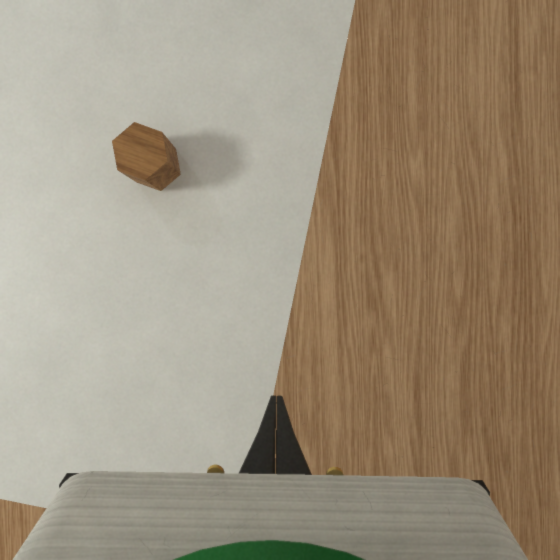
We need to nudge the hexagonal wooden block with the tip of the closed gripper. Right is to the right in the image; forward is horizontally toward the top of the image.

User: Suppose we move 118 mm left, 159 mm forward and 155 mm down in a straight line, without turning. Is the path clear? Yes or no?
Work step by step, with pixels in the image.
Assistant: Path of the gripper's tip: (276, 400) to (122, 131)
Height above the table: 193 mm to 38 mm
After 240 mm, a finger hits the hexagonal wooden block at (126, 141).
Answer: No
